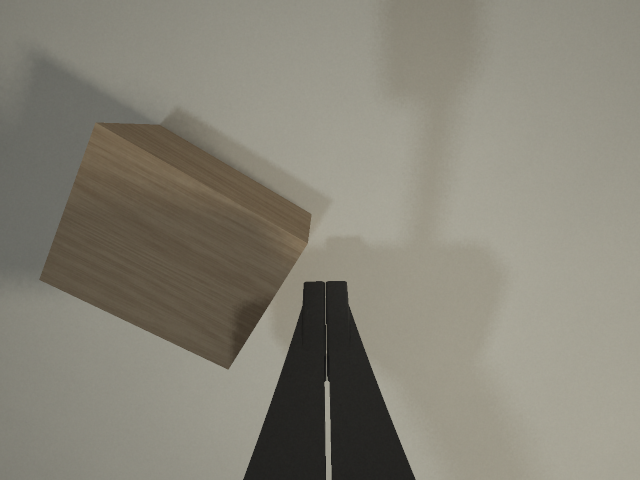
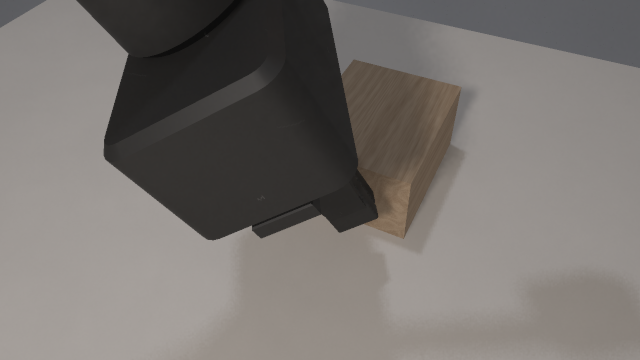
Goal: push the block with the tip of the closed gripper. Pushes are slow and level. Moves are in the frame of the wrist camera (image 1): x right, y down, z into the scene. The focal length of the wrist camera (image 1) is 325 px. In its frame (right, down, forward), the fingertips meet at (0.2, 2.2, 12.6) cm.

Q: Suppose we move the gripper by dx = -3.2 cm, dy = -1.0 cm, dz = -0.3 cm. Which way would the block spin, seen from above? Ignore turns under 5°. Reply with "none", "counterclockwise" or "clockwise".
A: none
